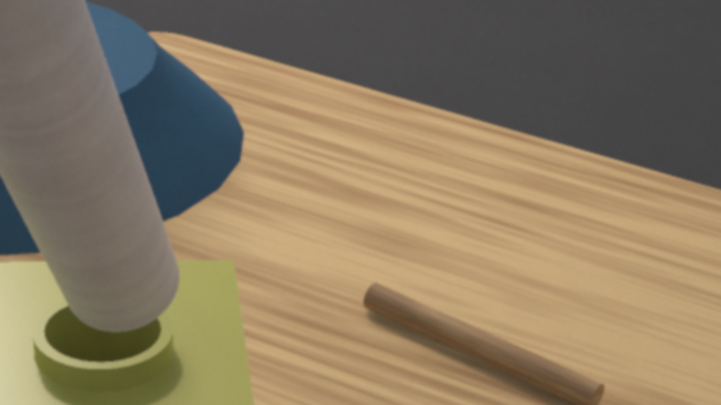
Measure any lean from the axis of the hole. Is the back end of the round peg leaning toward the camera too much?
Yes
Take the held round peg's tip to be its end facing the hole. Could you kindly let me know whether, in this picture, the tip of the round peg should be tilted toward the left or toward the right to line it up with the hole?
The tip should be tilted toward the left.
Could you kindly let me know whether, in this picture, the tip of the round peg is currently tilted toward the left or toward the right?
The tip is tilted toward the right.
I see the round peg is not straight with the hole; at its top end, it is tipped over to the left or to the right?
It is tipped to the left.
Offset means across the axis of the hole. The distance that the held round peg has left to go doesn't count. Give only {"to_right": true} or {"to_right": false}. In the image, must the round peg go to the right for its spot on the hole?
{"to_right": false}
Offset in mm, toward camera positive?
2.3 mm
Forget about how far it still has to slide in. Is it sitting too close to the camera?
Yes
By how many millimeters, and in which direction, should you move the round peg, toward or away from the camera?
2.3 mm away from the camera
